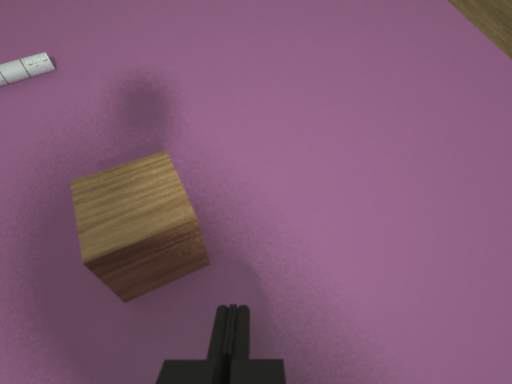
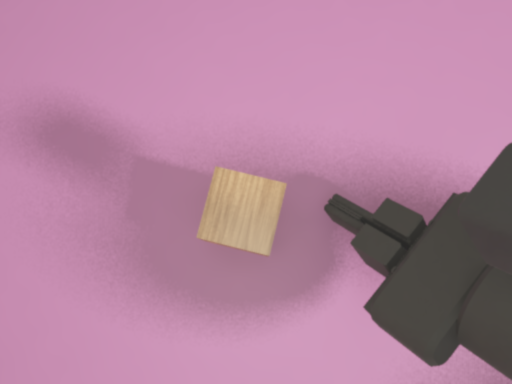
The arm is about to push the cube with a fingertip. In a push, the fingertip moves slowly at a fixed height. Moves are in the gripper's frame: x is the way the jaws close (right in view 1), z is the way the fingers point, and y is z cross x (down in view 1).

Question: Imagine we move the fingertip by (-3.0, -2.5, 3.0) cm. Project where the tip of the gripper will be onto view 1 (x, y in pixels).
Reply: (179, 244)

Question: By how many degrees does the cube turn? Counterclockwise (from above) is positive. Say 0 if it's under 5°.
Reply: 14
